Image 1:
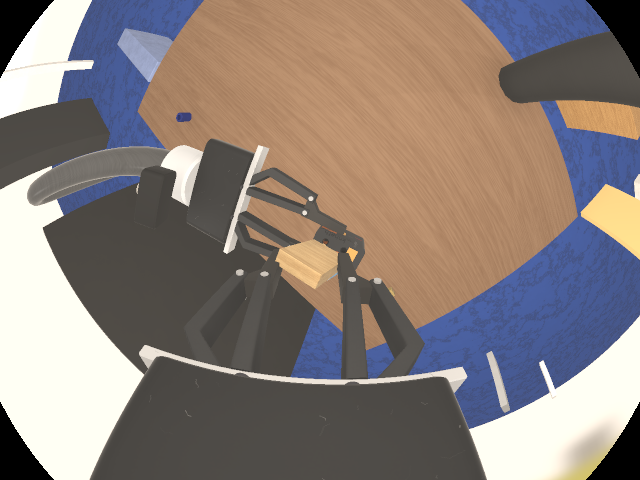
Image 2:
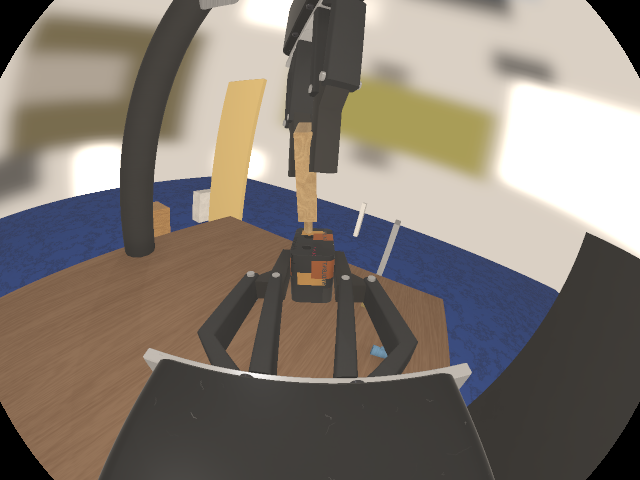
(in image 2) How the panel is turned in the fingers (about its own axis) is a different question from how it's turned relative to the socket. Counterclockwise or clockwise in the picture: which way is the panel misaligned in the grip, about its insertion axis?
clockwise
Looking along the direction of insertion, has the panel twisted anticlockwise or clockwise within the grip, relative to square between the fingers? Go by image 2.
clockwise
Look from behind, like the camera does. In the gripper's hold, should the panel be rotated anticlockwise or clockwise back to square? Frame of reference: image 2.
It should be rotated anticlockwise by 21 degrees.
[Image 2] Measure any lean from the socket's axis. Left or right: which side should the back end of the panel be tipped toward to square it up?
Right
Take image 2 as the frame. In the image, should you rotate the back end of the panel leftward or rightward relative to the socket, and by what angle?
Rightward, 2°
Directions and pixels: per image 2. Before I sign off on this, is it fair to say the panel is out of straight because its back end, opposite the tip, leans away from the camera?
No
